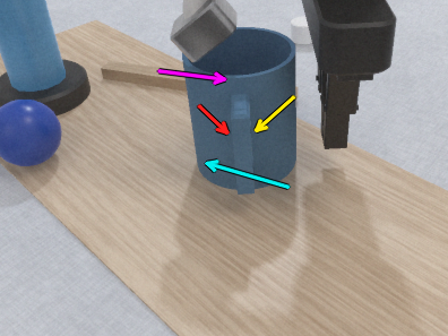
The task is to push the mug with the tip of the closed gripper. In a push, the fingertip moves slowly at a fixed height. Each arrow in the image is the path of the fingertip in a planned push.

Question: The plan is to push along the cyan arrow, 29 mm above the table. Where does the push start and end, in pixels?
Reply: From (287, 186) to (207, 163)

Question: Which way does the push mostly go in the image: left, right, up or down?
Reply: left

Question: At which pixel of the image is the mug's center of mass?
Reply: (243, 119)

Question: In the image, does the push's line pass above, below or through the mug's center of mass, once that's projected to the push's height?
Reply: Below it

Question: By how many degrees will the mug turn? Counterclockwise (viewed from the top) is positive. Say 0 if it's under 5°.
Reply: -48
